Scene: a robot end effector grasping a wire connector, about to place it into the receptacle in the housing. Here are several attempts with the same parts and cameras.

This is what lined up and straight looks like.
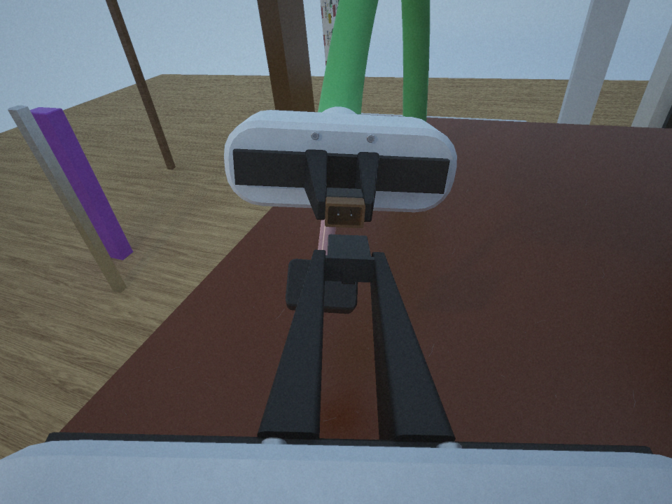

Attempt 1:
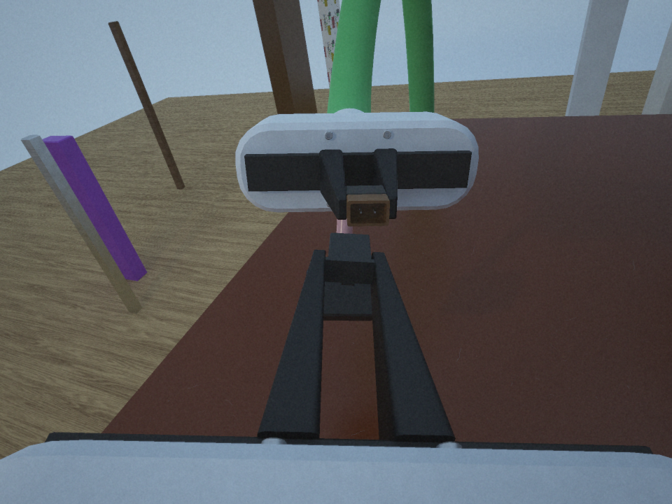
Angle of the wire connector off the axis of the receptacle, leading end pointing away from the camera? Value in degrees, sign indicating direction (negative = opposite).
-5
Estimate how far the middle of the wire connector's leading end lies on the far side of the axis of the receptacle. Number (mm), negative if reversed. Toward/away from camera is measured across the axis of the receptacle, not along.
3
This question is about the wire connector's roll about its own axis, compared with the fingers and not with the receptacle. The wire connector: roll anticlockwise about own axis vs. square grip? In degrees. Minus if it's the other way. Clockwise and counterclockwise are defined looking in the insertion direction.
0
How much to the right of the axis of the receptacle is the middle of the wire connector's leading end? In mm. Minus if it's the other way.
-10
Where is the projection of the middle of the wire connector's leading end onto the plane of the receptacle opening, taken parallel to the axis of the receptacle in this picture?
(347,224)

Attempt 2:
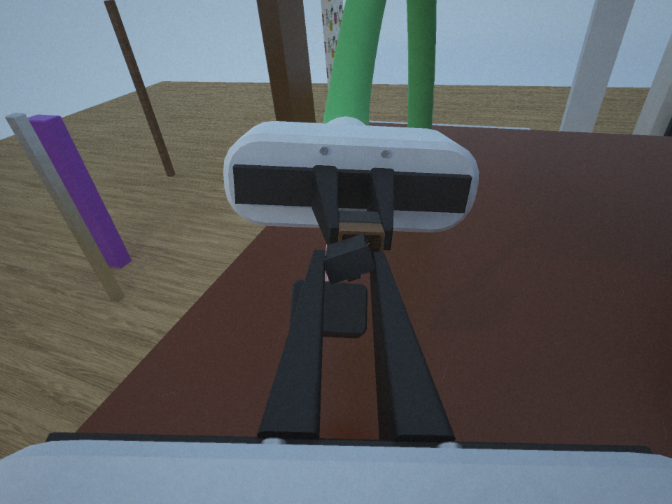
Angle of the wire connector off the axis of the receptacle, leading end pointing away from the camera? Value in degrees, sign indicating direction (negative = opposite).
10
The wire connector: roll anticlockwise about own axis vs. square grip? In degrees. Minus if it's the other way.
22
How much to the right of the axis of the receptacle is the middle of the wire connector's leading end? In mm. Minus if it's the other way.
-5
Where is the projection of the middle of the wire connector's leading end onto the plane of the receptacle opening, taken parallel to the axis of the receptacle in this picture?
(347,245)

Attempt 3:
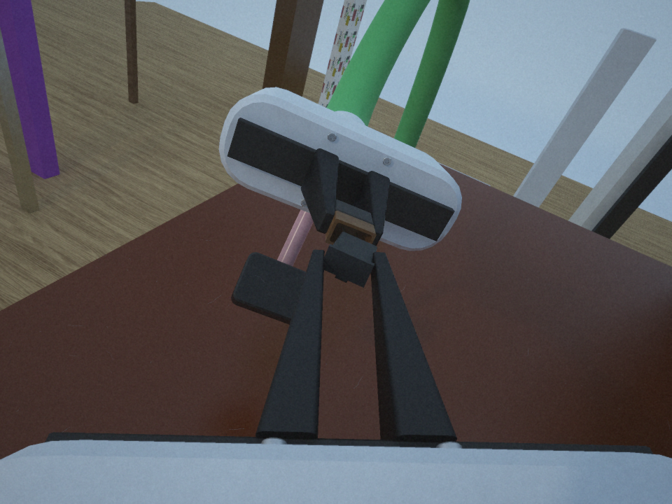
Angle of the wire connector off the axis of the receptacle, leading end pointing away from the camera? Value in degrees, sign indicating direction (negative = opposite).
9
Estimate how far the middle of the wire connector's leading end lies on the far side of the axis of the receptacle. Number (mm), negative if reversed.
1
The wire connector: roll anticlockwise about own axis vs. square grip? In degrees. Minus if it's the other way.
-18
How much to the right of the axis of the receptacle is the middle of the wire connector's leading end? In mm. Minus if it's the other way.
2
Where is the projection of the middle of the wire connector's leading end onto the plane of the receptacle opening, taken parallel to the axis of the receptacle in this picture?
(354,239)

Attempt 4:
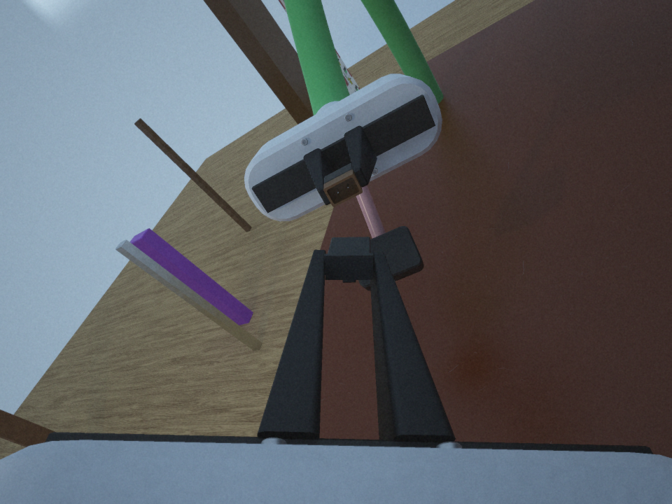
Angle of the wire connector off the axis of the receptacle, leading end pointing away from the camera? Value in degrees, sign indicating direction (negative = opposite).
6
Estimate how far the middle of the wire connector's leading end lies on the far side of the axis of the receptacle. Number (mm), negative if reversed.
3
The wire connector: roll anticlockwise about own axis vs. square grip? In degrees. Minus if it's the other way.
5
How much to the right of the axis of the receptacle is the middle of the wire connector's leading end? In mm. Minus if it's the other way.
1
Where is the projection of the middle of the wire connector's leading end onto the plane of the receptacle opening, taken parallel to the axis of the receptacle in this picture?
(345,195)

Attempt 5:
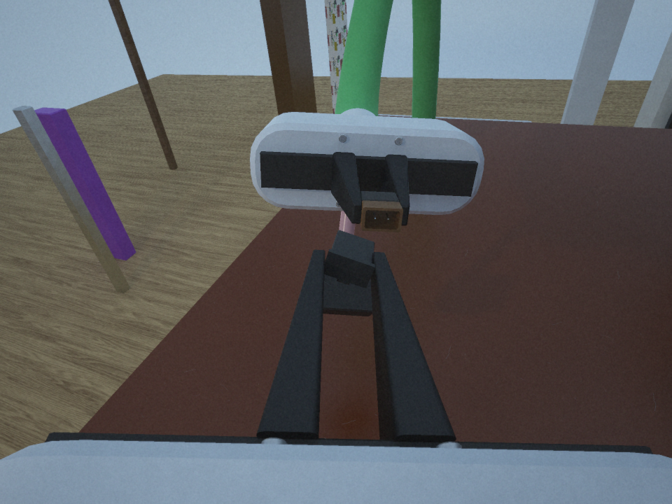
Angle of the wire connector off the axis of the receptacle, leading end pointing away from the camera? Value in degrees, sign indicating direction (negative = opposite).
2
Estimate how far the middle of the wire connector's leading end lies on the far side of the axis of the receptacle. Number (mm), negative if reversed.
-4
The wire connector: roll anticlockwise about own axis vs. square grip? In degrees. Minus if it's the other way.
-15
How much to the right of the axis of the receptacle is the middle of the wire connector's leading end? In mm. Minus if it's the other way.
-14
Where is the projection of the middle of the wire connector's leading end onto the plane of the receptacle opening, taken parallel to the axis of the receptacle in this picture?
(350,218)

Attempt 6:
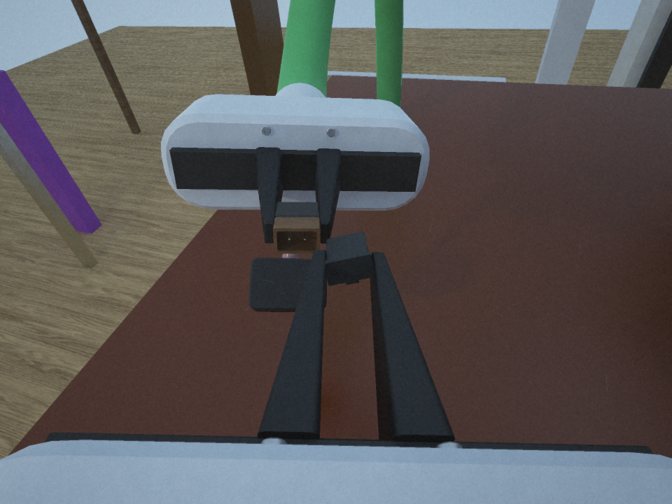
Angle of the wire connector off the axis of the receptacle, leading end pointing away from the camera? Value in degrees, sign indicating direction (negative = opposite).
6
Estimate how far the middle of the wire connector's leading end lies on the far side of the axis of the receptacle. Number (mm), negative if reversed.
2
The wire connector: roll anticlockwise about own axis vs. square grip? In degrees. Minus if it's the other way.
16
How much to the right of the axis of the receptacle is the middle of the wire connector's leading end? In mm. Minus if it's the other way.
19
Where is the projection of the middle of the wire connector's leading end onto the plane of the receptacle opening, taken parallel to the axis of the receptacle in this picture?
(346,241)

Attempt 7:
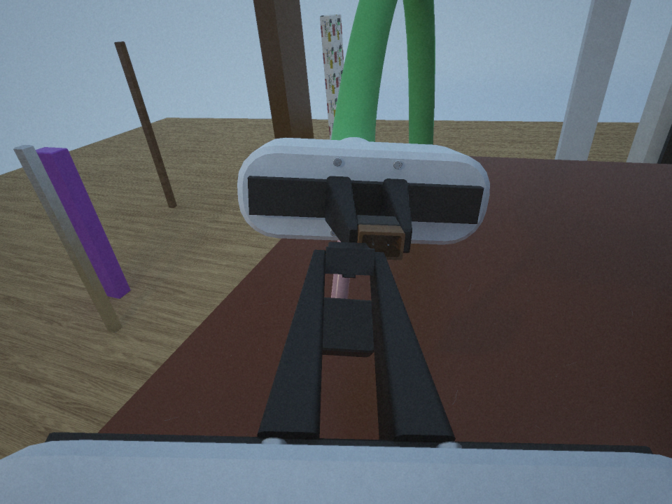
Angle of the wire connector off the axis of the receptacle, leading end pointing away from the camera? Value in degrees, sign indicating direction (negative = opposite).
13
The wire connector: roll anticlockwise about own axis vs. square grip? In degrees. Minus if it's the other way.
0
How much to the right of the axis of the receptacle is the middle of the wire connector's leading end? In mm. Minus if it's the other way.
-14
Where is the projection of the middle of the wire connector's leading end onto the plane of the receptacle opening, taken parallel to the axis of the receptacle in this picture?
(346,250)
